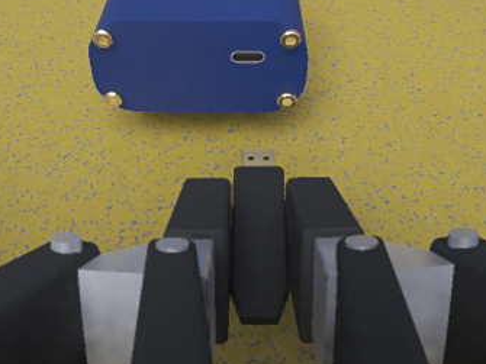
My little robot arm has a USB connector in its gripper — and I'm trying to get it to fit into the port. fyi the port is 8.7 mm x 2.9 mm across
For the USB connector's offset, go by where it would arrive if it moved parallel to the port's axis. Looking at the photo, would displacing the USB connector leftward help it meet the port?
Yes
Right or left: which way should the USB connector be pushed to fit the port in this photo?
It should be pushed to the left.
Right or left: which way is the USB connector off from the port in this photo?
It's off to the right.
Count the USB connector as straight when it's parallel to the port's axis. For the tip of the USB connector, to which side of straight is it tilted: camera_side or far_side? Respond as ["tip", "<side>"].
["tip", "camera_side"]
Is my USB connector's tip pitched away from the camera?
No.
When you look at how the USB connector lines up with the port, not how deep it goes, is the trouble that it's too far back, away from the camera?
Yes
